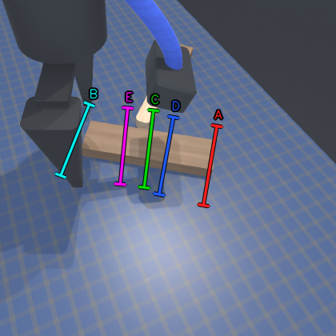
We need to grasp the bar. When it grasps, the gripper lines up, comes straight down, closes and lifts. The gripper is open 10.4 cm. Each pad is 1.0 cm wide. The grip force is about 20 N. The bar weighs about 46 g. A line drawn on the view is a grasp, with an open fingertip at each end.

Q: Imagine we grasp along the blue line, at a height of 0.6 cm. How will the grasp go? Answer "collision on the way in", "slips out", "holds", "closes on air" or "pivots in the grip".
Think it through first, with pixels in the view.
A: Open fingertips: [159, 194] and [173, 117]
Way in: clear.
The fingers overlap it by 0.8 cm from their tips.
Width at the pads: 3.8 cm
Once gripped, the pads press on it head-on.
Weight: about 46 g
Center of mass: [148, 147], 2.0 cm horizontally from the middle of where it's gripped
The pads can hold that.
Answer: holds
